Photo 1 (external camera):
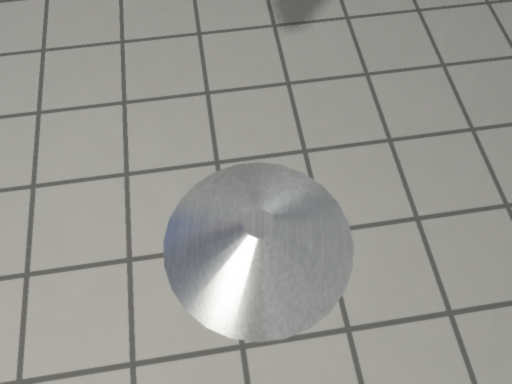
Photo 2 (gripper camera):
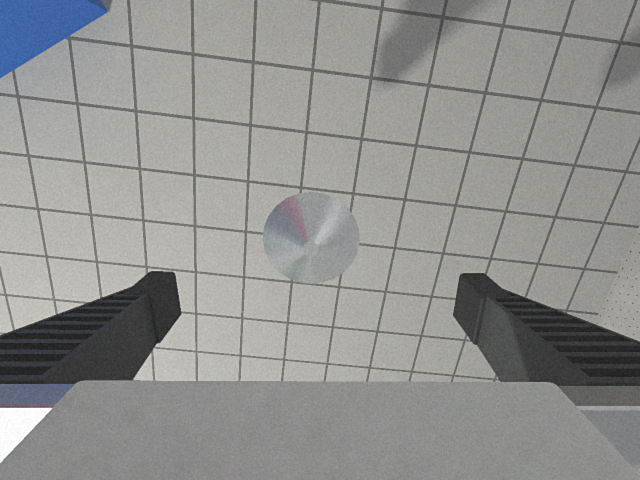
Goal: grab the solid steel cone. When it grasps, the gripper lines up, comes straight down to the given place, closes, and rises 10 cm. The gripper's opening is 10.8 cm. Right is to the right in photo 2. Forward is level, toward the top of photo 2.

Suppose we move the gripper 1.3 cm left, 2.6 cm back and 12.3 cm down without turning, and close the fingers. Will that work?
No.

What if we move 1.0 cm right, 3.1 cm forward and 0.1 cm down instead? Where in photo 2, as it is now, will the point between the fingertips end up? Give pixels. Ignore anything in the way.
(344, 218)

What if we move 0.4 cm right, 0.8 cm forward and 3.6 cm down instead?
(326, 244)
